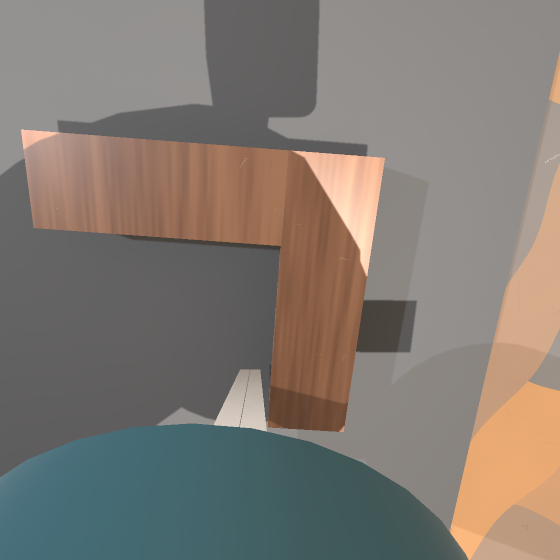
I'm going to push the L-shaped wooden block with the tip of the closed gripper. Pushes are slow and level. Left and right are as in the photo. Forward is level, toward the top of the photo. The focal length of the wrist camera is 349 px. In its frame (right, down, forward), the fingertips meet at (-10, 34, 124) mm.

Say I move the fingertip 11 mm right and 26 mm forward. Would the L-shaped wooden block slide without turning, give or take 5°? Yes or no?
No

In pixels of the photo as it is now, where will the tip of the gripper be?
(281, 308)

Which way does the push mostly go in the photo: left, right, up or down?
up

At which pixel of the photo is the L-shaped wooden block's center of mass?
(253, 251)

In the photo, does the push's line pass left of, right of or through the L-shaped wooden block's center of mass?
Right of it

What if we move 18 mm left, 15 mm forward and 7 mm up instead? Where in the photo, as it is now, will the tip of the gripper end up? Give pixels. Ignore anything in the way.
(190, 345)

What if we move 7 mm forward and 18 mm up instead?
(244, 387)

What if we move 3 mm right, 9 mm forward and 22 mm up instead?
(254, 389)

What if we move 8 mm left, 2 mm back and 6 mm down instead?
(229, 370)
